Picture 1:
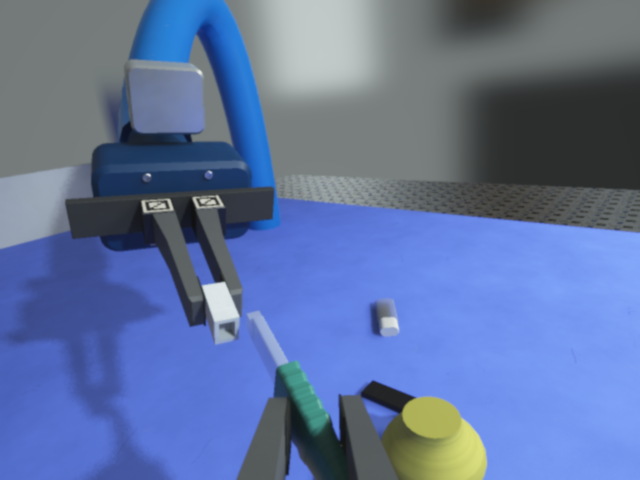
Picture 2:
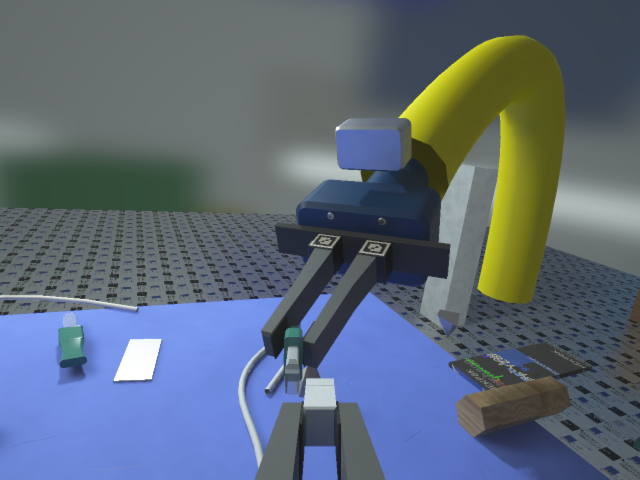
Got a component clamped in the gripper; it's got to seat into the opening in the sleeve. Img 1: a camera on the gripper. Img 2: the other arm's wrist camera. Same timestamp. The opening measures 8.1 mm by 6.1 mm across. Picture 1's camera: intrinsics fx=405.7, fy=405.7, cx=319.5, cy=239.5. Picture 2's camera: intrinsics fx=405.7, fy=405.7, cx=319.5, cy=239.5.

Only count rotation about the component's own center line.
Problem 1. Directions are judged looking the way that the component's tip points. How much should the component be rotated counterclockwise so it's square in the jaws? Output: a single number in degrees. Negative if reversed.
8
